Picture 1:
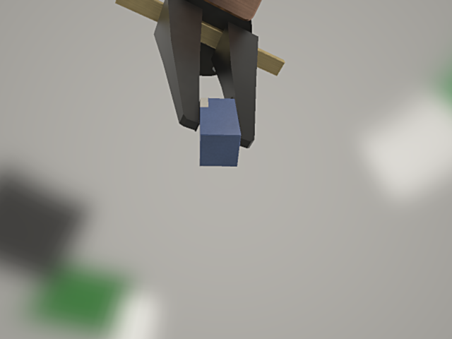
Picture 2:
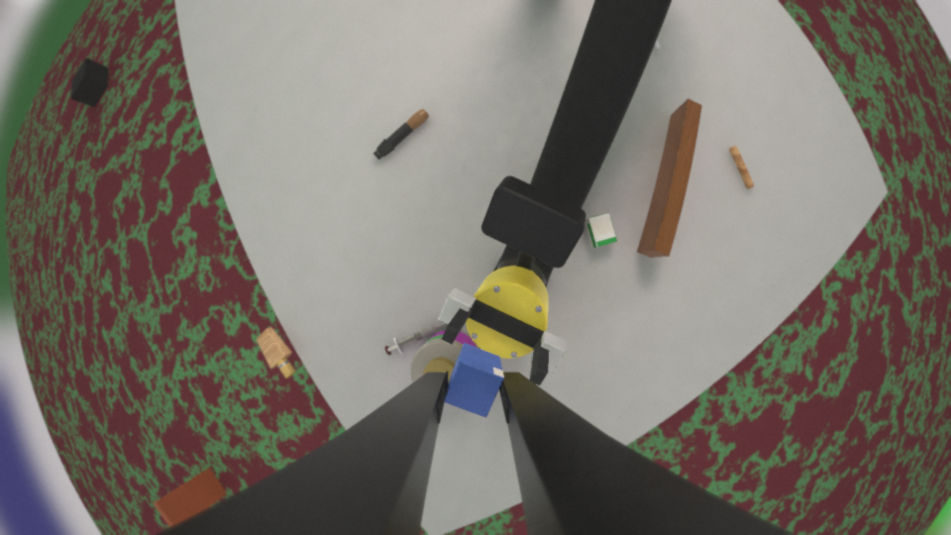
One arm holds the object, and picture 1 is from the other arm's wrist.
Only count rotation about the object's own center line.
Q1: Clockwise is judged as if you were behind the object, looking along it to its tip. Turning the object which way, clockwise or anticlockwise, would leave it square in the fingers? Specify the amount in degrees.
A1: 22° anticlockwise
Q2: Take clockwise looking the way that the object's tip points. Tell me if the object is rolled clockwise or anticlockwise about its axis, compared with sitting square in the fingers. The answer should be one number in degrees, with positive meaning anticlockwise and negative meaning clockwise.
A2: -22
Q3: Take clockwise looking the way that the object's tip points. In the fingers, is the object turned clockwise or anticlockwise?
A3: Clockwise
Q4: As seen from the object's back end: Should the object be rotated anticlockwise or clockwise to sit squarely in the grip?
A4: Anticlockwise
